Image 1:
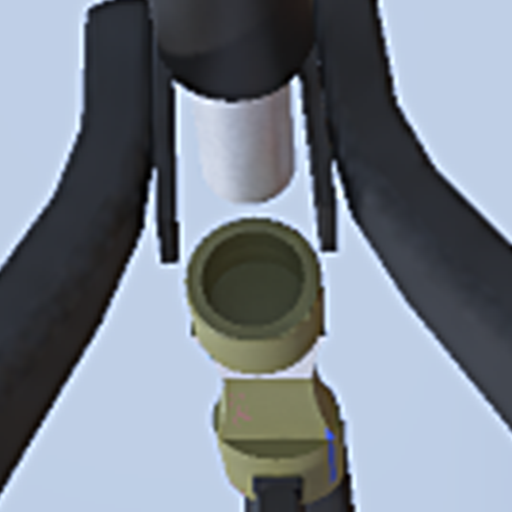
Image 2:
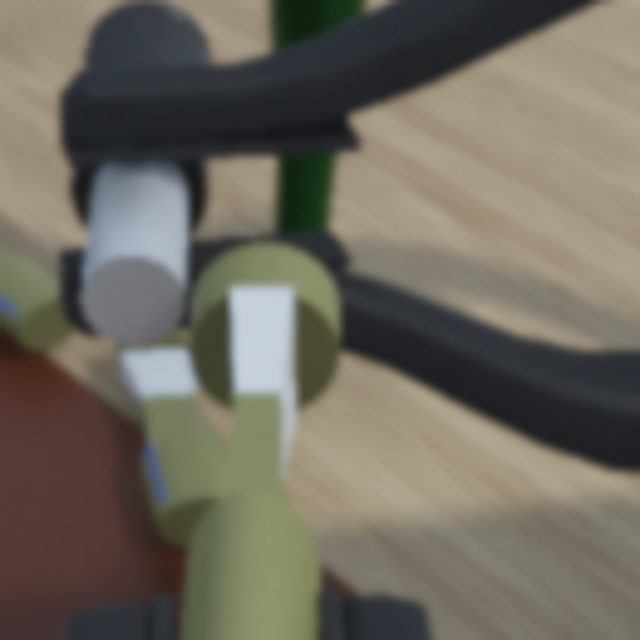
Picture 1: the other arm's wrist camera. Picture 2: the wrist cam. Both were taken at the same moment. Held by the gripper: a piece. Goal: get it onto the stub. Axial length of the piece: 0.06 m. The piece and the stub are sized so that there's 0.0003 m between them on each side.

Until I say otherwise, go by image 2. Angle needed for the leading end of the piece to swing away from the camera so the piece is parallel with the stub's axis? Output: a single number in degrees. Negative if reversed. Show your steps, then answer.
If it were straight, the piece would be seen about 30° from end-on
It's seen about 31° from end-on
Its back end leans 31 - 30 = 1° away from the camera, so its leading end points toward the camera
=> 1

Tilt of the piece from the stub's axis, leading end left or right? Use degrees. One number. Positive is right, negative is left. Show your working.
Leading end at (265, 307)
30 mm back along its center line: (257, 490)
If it were straight, that would be at (274, 485)
The difference has a component of 16.4 px left
At about 11.78 px/mm, that's 16.4 / 11.78 = 1.4 mm
Its back end leans asin(1.4 / 30) = 3° that way, so its leading end points right
=> 3

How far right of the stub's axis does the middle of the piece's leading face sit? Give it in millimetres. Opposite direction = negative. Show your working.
Leading end at (265, 307), stub at (133, 300)
Gap along the axis ≈ 1.1 mm
Pushed straight on, it lands at (265, 301)
Its miss has a component of 132.3 px right
Scale that way ≈ 10.29 px/mm
Offset = 132.3 / 10.29 = 12.9 mm
=> 12.9

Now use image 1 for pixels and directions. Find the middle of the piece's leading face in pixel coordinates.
(252, 277)

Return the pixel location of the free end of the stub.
(249, 164)

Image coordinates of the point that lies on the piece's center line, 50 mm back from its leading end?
(280, 441)

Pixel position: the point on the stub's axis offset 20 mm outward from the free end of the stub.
(258, 254)

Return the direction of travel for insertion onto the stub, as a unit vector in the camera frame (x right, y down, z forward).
[-0.08, -0.60, -0.80]

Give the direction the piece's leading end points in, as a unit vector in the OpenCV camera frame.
[-0.10, -0.56, -0.82]

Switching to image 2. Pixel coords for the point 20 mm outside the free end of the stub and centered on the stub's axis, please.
(126, 413)

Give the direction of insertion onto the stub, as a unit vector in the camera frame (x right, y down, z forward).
[-0.02, -0.61, 0.79]

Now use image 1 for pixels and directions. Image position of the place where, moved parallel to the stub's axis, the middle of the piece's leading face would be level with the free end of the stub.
(252, 272)
